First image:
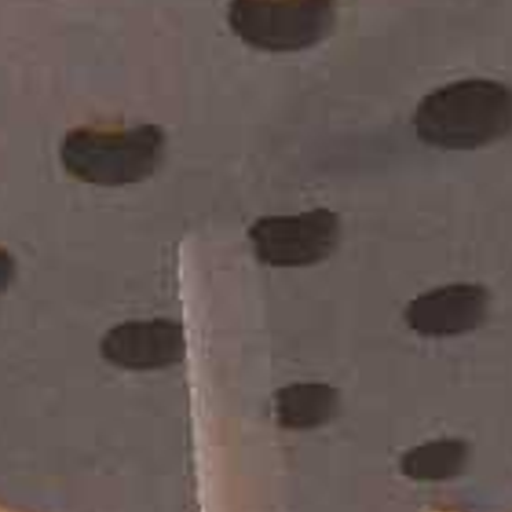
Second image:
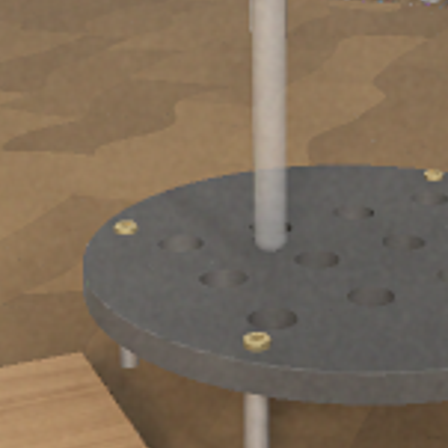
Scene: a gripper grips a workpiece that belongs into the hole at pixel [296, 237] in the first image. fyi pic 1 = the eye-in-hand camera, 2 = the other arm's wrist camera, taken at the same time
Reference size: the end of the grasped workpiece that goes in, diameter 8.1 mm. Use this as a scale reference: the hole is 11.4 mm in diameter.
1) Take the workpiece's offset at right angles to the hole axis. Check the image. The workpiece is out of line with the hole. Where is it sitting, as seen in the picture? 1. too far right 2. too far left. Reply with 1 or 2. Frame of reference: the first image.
2
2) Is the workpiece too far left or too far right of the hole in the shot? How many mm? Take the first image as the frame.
Left, 8.7 mm
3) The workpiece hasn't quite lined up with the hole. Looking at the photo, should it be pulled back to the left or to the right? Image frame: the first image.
It should be pulled back to the right.
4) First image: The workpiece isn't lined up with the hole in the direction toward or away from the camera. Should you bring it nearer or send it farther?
Farther
